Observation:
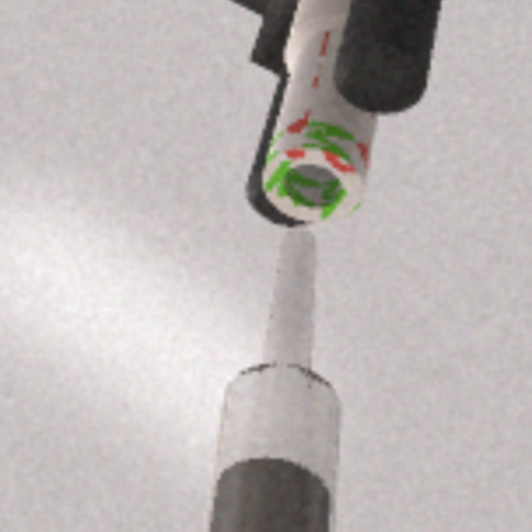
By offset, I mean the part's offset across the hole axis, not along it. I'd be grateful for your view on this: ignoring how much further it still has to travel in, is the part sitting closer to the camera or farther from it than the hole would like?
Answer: farther

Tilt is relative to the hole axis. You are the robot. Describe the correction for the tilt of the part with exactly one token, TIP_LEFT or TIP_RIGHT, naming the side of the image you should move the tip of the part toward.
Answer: TIP_RIGHT

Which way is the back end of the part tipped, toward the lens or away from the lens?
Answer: Toward the lens
